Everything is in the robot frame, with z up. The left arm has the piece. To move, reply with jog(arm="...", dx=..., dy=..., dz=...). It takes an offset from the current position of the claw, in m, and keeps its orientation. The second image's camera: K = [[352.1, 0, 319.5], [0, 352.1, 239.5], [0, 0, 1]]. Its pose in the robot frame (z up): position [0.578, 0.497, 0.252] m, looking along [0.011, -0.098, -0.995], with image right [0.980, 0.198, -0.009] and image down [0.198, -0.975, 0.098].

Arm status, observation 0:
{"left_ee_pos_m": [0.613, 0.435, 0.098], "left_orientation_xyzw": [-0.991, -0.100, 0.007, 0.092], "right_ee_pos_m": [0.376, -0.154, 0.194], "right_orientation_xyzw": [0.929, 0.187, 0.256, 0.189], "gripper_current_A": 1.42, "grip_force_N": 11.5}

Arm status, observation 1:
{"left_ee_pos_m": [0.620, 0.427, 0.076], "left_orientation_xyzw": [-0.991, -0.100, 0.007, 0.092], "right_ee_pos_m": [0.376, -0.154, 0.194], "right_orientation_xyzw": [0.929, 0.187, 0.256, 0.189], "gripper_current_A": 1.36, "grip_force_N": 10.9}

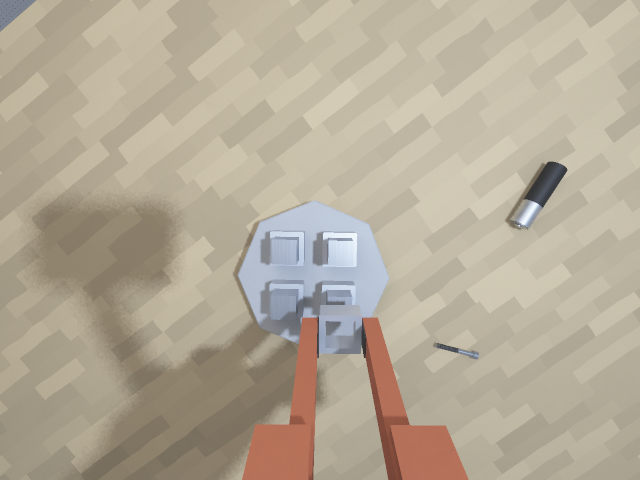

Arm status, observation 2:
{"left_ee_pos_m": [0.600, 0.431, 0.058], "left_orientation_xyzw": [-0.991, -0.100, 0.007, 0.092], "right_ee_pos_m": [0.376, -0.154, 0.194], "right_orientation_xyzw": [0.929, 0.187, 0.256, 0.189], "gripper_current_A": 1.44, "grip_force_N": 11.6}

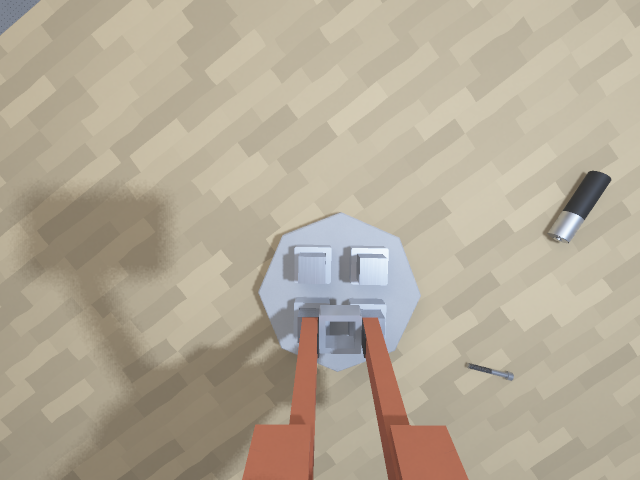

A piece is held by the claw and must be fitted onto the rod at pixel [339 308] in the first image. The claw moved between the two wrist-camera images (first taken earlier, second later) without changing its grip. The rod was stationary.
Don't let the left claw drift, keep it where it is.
jog(arm="left", dx=0.000, dy=0.000, dz=0.000)
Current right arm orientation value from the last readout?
[0.929, 0.187, 0.256, 0.189]
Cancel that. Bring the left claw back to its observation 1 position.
jog(arm="left", dx=0.020, dy=-0.004, dz=0.018)
